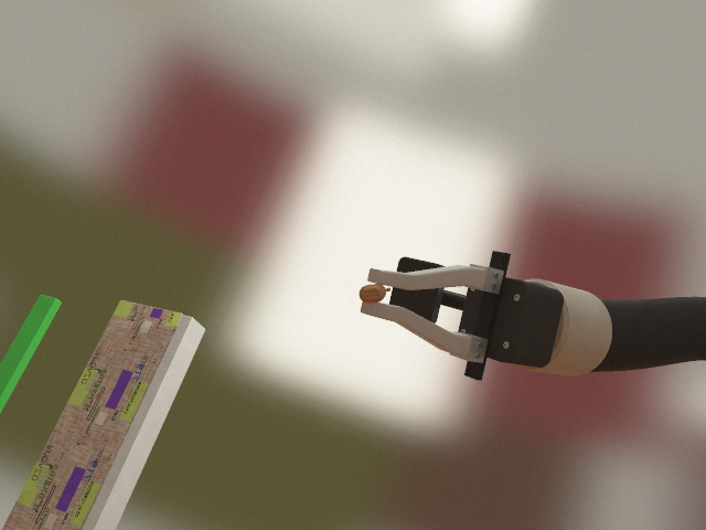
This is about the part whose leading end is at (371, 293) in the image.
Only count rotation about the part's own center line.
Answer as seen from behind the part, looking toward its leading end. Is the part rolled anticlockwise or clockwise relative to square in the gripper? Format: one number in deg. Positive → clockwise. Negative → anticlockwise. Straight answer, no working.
18
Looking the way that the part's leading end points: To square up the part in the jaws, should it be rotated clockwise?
no
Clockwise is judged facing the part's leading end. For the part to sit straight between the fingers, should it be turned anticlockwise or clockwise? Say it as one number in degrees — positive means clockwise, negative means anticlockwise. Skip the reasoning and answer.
18
